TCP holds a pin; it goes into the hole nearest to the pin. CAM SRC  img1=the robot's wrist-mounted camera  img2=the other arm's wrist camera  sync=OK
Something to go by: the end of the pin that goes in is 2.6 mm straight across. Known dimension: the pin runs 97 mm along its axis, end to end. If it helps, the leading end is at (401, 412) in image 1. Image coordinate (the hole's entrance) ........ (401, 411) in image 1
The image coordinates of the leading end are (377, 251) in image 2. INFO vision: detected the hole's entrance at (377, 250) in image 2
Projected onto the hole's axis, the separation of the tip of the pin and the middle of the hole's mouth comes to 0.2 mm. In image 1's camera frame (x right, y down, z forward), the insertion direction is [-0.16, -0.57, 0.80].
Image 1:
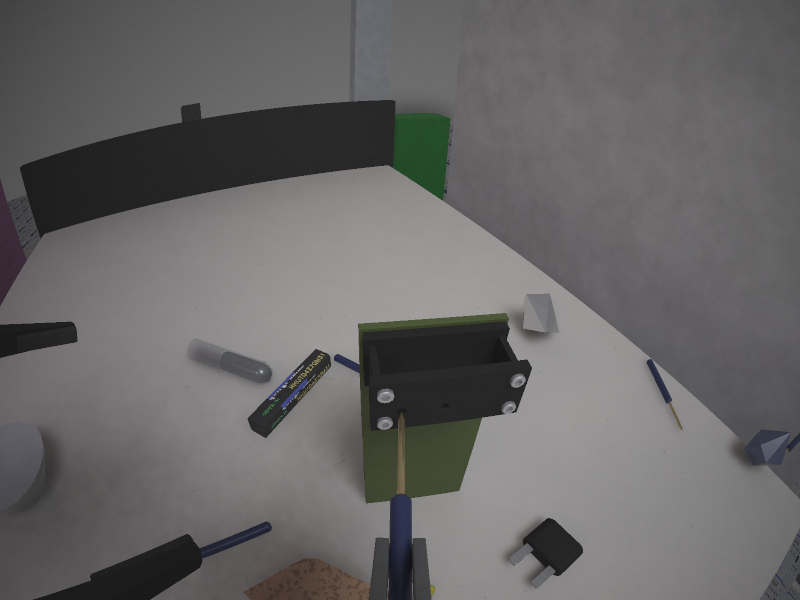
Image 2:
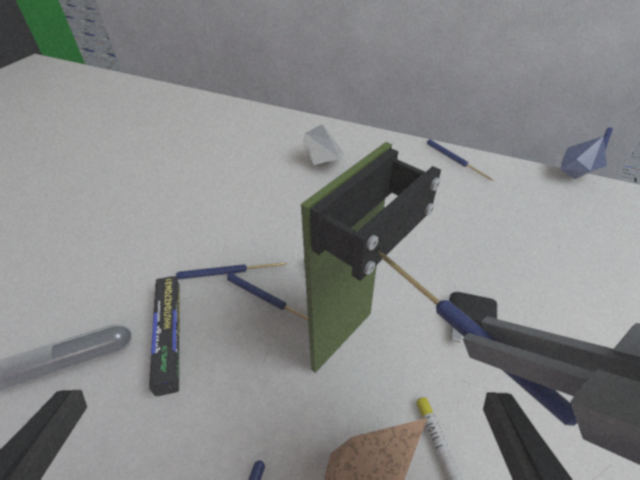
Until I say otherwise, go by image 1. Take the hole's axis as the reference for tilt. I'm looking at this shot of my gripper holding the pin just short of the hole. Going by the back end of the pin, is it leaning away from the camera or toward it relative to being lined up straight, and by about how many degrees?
Away from the camera, 2°

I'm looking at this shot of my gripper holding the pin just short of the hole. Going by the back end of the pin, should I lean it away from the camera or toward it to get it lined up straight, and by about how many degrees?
Toward the camera, 2°

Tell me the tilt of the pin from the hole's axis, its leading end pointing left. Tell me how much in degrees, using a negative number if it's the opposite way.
-10

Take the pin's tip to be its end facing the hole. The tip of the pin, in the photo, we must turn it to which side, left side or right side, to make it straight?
left
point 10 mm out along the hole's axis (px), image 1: (406, 431)
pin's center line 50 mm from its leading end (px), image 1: (400, 532)
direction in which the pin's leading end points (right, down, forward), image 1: [0.01, -0.62, 0.78]
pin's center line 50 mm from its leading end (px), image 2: (465, 326)
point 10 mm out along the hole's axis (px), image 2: (395, 261)
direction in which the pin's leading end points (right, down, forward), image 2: [-0.63, -0.59, 0.51]
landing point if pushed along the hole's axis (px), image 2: (377, 251)
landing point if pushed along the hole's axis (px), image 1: (401, 412)
